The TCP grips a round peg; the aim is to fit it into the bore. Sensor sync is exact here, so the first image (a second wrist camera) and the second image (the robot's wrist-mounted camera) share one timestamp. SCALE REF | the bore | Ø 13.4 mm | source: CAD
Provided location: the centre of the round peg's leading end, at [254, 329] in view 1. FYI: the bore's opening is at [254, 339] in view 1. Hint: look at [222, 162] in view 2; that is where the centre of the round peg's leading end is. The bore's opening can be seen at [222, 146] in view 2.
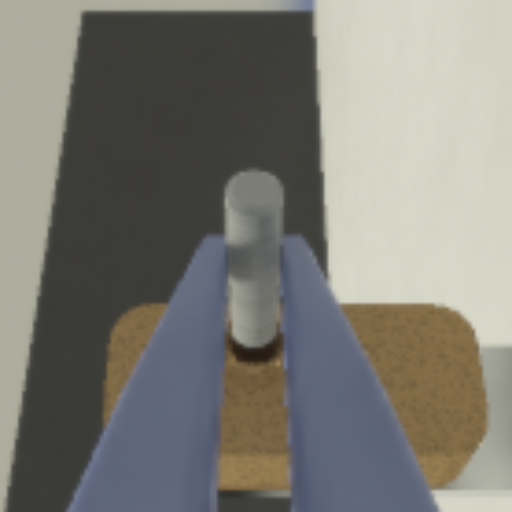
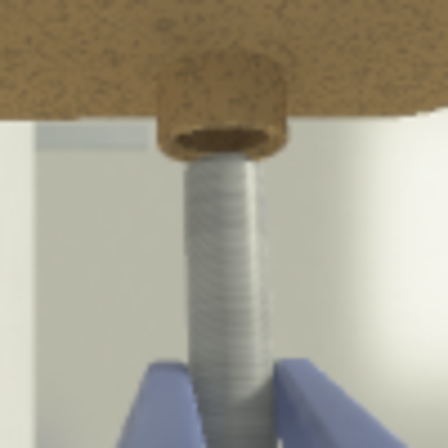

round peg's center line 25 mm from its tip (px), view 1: [254, 281]
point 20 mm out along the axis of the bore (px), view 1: [254, 302]
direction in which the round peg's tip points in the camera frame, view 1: [0.00, 0.53, 0.85]
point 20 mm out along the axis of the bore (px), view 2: [228, 282]
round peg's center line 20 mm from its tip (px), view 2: [227, 297]
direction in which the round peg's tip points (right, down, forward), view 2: [-0.03, -0.98, 0.22]
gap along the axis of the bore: 1.7 mm
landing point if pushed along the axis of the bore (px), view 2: [222, 151]
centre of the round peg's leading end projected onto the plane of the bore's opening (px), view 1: [254, 332]

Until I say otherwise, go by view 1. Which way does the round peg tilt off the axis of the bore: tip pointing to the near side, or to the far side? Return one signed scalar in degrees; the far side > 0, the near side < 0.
0
